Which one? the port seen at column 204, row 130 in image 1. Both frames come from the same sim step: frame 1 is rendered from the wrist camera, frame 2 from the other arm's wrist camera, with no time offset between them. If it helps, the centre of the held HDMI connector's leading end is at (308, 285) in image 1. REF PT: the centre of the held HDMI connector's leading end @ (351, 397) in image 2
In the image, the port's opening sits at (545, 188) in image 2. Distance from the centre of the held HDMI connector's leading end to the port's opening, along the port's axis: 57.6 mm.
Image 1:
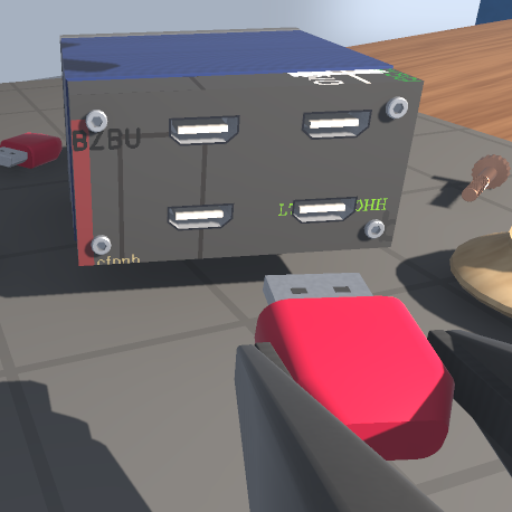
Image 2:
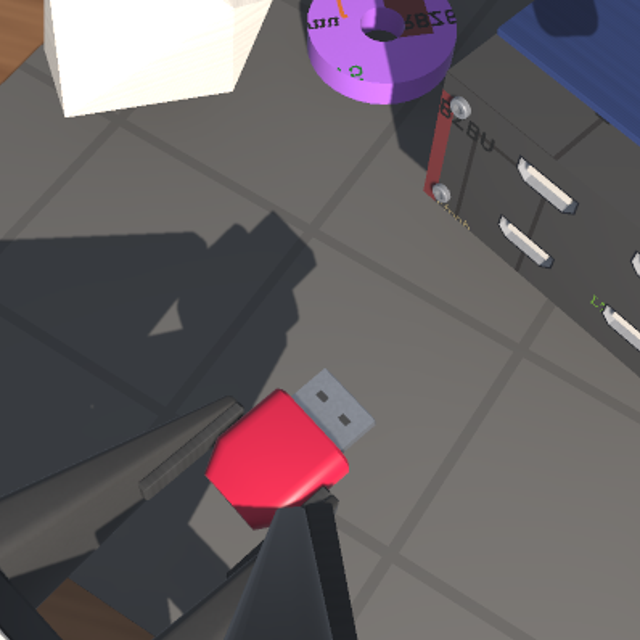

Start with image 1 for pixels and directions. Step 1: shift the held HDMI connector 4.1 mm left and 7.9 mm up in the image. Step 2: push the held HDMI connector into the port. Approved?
No. Tilt the held HDMI connector's rear end 2° right and 8° up in the image, pivoting on its tip. Then make that move, and push it straight in.

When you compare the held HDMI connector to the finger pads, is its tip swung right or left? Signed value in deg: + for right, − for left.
+3
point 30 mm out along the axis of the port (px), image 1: (239, 175)
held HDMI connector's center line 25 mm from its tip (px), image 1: (370, 409)
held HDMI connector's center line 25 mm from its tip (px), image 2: (249, 484)
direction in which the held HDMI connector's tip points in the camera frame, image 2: [0.75, -0.64, 0.18]
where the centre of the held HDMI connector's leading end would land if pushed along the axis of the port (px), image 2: (551, 222)
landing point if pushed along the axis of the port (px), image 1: (219, 164)
